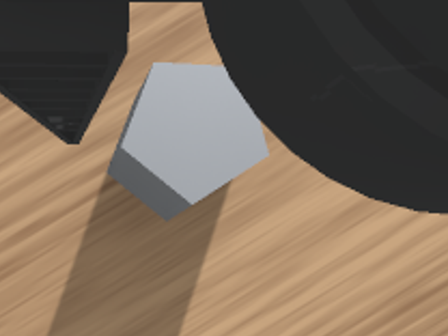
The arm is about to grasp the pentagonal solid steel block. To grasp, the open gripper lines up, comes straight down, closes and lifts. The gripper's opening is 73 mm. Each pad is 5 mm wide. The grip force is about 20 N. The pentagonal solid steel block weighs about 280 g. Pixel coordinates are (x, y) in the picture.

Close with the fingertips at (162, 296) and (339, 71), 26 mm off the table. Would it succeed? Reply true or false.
false
